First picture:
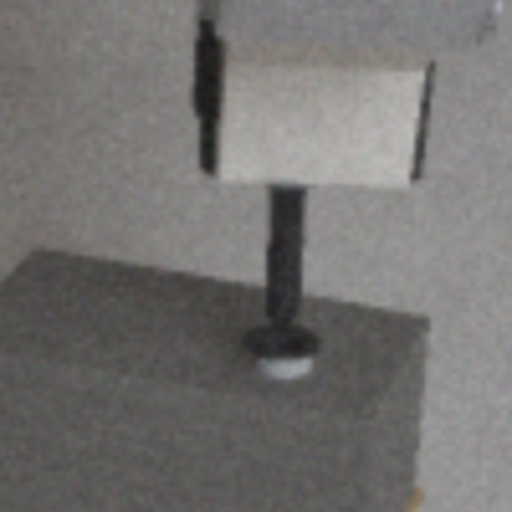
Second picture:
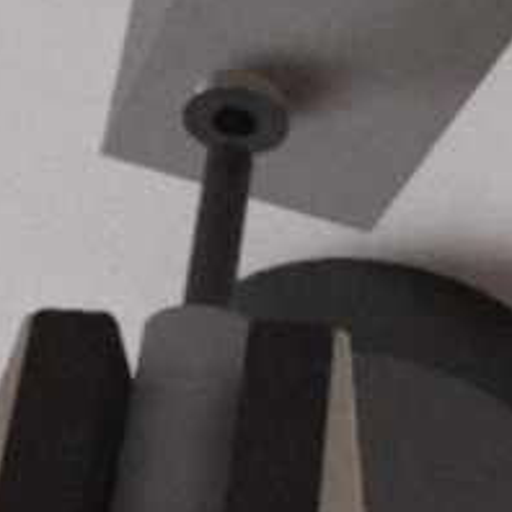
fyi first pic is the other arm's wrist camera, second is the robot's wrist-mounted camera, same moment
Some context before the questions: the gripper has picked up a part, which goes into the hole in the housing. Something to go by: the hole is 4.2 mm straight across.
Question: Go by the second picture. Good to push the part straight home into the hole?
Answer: Yes. It's lined up and straight, so slide it straight in.
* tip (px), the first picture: (282, 316)
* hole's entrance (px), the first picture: (281, 342)
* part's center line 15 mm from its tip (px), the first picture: (287, 196)
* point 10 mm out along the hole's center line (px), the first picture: (284, 264)
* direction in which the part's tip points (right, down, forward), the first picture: [-0.03, 0.80, 0.61]
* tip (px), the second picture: (230, 152)
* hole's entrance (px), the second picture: (236, 122)
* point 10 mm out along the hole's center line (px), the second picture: (221, 217)
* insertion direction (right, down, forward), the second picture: [0.07, -0.80, 0.60]
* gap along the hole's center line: 3.3 mm
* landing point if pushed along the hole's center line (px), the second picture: (235, 121)
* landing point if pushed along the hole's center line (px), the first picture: (281, 342)

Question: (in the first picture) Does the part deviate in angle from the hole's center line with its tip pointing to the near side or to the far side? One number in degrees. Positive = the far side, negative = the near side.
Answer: 0
